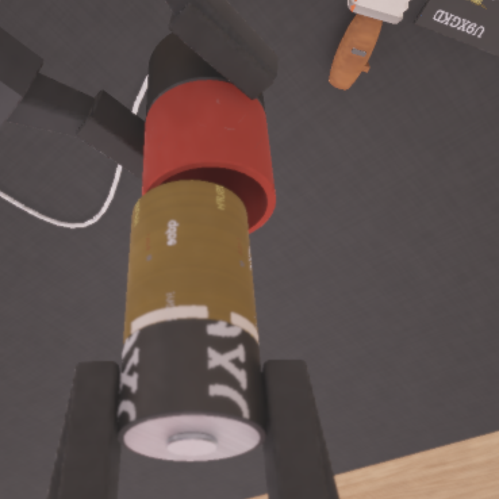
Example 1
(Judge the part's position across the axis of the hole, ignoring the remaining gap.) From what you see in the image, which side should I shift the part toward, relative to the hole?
The right
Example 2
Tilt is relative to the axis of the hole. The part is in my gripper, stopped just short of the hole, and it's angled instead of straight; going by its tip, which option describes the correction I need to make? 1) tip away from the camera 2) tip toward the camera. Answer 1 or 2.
2
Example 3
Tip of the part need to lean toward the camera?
Yes
